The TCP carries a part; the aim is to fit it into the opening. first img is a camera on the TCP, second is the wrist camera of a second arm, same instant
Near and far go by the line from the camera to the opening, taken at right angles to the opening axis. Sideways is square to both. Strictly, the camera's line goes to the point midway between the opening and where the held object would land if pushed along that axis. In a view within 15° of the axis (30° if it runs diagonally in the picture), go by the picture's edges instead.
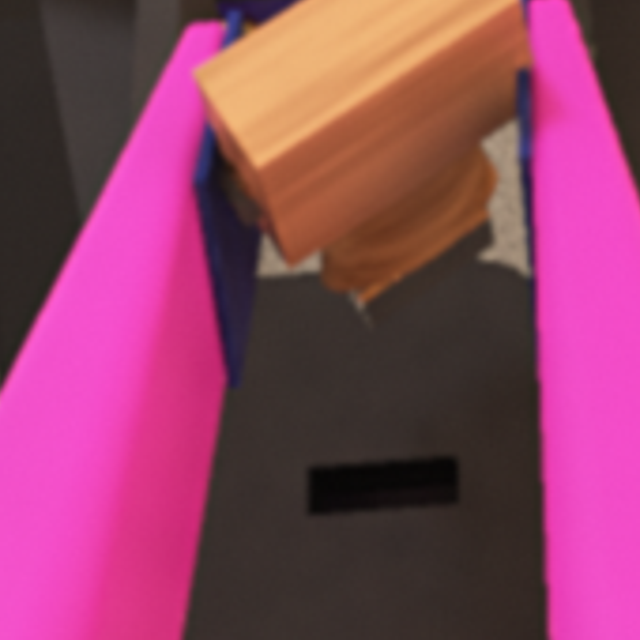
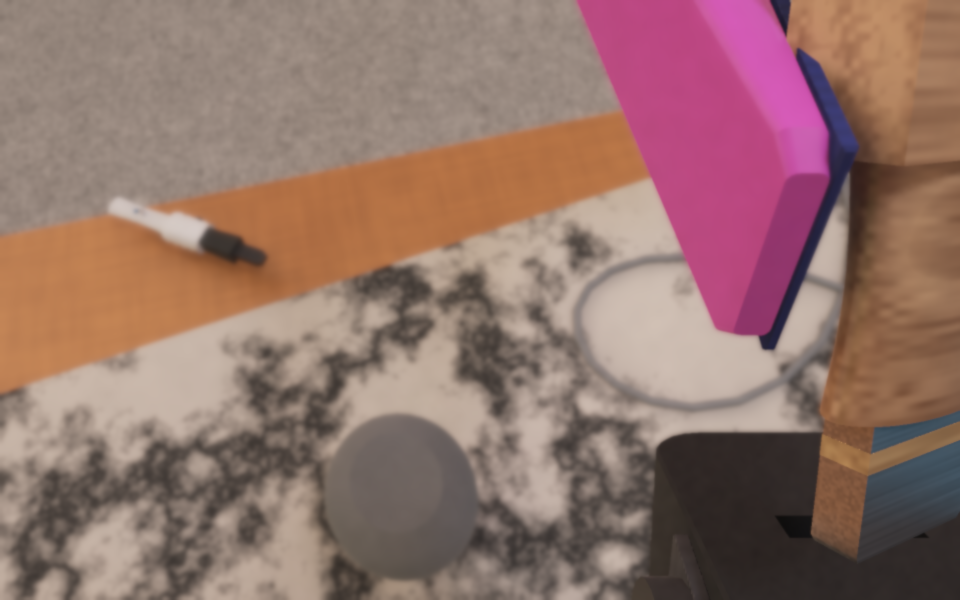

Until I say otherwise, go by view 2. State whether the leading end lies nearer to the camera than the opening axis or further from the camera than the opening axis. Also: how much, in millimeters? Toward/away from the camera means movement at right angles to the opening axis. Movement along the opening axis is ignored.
nearer, 14.6 mm
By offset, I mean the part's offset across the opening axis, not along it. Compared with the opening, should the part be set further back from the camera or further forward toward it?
Further back
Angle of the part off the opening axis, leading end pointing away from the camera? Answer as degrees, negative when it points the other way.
1
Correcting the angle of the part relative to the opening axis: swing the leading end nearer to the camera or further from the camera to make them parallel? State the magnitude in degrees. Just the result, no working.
nearer, 1°
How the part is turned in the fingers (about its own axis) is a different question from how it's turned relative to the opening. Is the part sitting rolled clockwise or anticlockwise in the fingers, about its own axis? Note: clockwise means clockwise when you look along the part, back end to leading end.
anticlockwise
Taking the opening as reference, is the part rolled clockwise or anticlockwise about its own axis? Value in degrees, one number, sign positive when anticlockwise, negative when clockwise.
31
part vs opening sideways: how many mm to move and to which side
2.5 mm, left
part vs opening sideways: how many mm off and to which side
2.5 mm, right
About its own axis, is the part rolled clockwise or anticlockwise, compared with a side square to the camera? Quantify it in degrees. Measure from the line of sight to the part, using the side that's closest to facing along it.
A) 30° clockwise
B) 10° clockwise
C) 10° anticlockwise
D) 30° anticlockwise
A
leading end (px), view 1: x=422, y=269
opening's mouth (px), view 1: x=382, y=485
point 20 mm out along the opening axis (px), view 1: x=350, y=414
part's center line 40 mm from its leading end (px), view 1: x=359, y=44
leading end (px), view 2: x=886, y=528
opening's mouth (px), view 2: x=850, y=526
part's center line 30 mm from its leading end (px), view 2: x=951, y=75
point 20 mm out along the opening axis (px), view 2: x=877, y=303
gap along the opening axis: 7.8 mm
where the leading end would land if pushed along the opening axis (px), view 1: x=432, y=302
